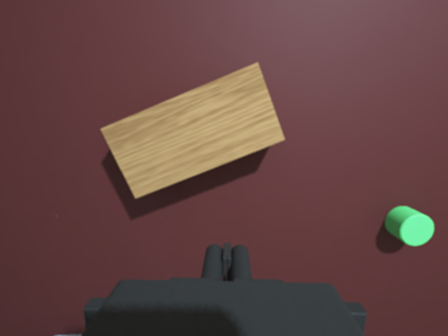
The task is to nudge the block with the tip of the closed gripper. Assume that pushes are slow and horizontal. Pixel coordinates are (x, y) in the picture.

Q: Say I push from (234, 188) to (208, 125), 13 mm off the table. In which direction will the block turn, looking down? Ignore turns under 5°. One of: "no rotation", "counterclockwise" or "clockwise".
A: counterclockwise
